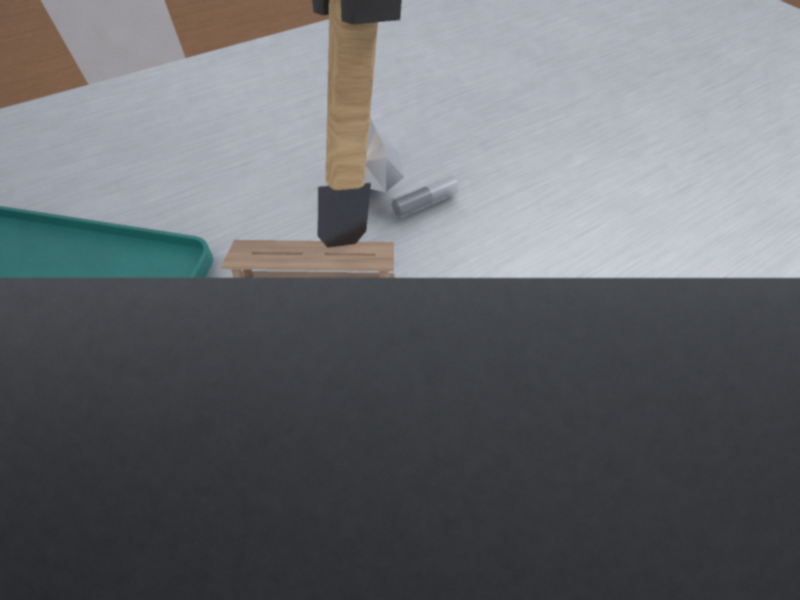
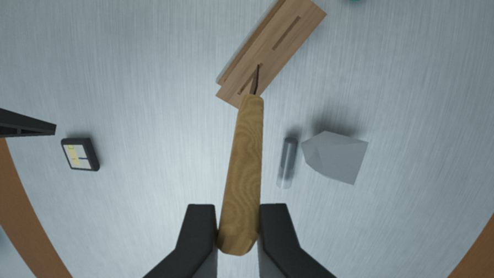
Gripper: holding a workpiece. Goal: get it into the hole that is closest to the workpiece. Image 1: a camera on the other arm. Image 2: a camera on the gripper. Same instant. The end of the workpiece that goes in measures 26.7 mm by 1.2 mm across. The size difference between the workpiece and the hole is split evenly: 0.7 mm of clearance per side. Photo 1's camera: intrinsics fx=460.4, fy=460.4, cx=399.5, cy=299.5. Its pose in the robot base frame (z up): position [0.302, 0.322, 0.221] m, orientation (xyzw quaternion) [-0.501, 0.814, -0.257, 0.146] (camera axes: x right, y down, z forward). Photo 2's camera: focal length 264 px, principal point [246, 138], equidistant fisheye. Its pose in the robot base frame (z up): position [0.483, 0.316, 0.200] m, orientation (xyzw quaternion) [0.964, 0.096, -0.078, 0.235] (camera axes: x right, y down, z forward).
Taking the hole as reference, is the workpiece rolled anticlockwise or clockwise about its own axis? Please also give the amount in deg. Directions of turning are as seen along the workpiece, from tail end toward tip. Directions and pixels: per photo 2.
anticlockwise, 22 degrees
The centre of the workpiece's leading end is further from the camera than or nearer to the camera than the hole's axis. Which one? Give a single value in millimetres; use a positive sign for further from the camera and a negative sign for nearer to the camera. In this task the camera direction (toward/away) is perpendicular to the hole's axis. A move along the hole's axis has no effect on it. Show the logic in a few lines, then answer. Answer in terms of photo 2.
Photo 2: tip at [253, 77], hole at [250, 79]
Photo 1: tip at [341, 245], hole at [350, 254]
Let g be the gap along the axis, d the offset away from photo 2's camera, and s the offset to the right in photo 2
s ≈ 2.7 mm
In photo 2 it looks -0.9 mm out along the axis: 0.39 g + 0.92 d - 0.02 s = -0.9
In photo 1 it looks 4.8 mm out along the axis: 0.83 g + 0.33 d + 0.45 s = 4.8
Solving: g = 5.6 mm, d = -3.3 mm
Final answer: -3.3
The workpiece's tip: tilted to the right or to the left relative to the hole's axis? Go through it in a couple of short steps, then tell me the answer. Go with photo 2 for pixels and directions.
Tip at [253, 77]
50 mm back along its center line: [249, 121]
If it were straight, that would be at [259, 116]
The difference has a component of 11.2 px to the left
At about 2.02 px/mm, that's 11.2 / 2.02 = 5.5 mm
Its tail end leans asin(5.5 / 50) = 6° that way, so its tip points to the right
Final answer: right
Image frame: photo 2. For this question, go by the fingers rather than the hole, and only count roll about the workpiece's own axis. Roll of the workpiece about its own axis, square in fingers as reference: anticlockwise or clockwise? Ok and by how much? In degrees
clockwise, 12 degrees
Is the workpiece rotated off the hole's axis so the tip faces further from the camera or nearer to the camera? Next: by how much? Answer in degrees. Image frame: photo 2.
nearer, 3 degrees
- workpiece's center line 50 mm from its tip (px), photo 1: [346, 158]
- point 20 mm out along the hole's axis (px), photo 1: [348, 222]
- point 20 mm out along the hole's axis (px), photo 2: [251, 91]
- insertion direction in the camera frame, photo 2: [-0.03, -0.59, 0.81]
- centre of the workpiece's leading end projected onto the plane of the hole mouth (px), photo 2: [253, 74]
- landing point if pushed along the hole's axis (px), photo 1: [342, 254]
